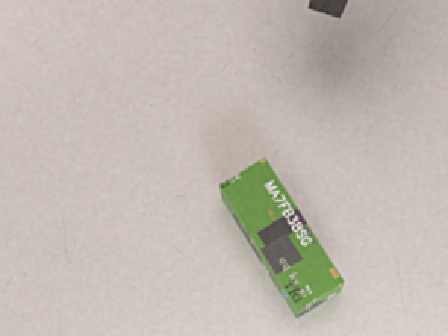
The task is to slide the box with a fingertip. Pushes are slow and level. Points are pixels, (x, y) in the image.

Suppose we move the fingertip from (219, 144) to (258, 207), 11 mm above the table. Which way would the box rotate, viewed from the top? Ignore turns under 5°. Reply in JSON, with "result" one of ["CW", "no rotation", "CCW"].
{"result": "no rotation"}
